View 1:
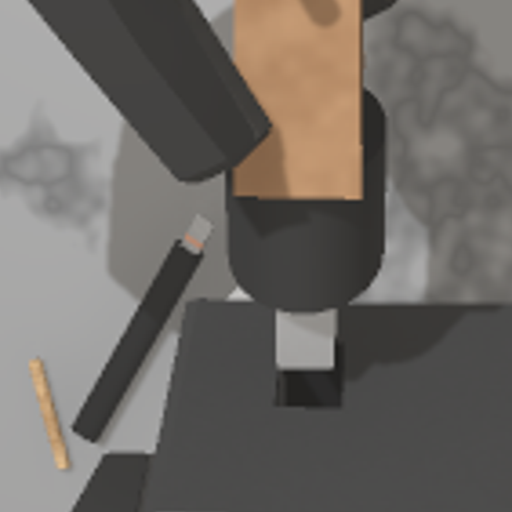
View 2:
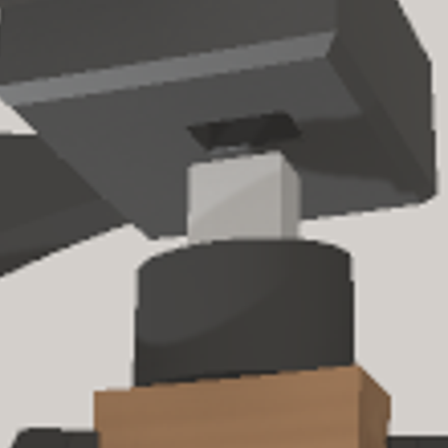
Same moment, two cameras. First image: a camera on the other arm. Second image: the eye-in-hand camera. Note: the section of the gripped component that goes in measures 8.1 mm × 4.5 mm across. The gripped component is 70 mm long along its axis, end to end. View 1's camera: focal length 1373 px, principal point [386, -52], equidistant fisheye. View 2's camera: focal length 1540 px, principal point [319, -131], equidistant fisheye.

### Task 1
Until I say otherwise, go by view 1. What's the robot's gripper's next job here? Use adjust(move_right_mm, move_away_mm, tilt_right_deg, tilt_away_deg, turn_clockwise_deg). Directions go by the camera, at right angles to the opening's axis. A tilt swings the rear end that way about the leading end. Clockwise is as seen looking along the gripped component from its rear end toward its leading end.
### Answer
adjust(0.3, 0.1, 0, 0, 0)
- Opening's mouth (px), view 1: [311, 372]
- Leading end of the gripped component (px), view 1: [307, 339]
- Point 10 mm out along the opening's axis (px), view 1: [309, 274]
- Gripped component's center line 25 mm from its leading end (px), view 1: [304, 64]
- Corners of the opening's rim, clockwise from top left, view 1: [283, 340], [343, 342], [340, 406], [276, 405]
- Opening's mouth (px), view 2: [246, 132]
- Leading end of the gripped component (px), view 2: [244, 168]
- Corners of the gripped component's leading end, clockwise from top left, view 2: [192, 164], [279, 151], [295, 172], [210, 184]
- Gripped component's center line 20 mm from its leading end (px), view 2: [242, 394]
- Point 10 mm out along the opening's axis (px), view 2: [245, 240]
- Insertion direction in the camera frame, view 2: [-0.01, -0.80, 0.60]
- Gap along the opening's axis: 4 mm
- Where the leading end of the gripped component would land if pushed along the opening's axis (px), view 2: [244, 131]
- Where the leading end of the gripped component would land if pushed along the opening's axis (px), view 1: [308, 373]
